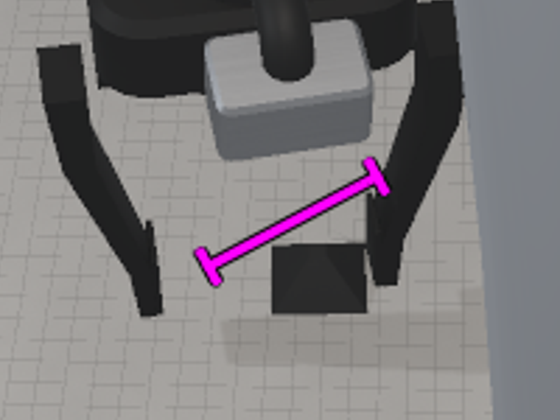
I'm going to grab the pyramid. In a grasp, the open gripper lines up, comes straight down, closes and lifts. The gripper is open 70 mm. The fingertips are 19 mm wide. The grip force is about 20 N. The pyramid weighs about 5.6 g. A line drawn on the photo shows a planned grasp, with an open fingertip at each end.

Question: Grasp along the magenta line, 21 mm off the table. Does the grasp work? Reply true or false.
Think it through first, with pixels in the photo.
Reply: Open fingertips: (208, 266) and (376, 176)
Way in: clear.
Between the pads: nothing. They close 6 mm short of it.
Answer: false
